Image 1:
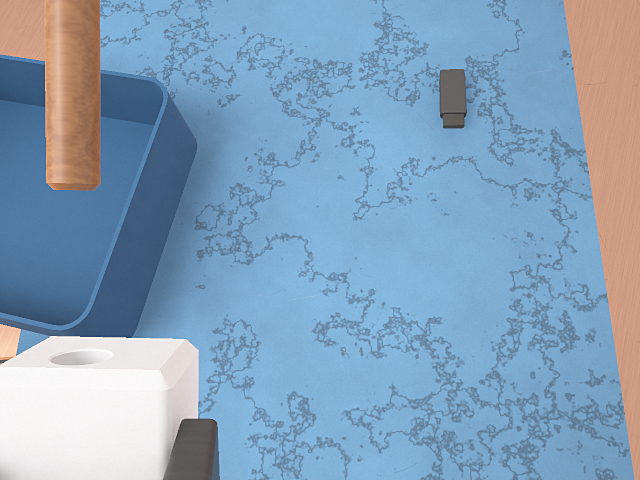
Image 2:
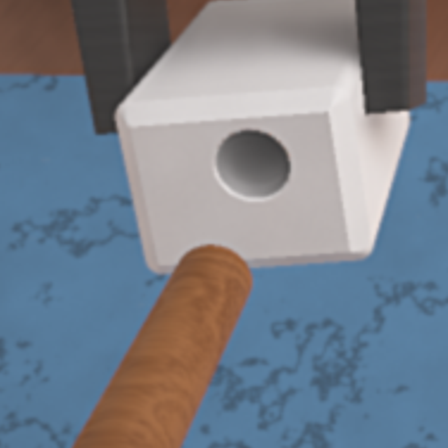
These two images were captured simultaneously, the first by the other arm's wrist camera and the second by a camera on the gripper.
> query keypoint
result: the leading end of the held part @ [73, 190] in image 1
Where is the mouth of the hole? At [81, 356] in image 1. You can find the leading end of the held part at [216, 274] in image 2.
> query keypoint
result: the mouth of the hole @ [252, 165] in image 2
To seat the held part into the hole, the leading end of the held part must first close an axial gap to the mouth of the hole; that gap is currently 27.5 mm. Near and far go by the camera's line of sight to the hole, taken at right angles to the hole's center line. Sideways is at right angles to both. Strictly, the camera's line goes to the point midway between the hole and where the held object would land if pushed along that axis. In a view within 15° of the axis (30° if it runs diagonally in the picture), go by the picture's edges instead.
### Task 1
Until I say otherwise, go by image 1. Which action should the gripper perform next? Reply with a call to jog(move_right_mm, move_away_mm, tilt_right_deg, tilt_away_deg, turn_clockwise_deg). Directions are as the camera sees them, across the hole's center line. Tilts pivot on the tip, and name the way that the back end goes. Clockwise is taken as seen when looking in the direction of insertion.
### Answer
jog(1.0, -1.9, 0, 0, 0)
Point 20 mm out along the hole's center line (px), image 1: [80, 236]
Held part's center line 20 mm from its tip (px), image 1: [73, 66]
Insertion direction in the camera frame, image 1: [-0.03, 1.00, 0.08]
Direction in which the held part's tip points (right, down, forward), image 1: [-0.03, 1.00, 0.08]
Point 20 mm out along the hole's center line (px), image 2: [215, 233]
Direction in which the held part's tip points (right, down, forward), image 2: [0.00, -0.36, 0.93]
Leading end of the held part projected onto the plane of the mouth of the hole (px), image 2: [267, 174]
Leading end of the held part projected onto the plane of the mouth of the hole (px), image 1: [75, 354]
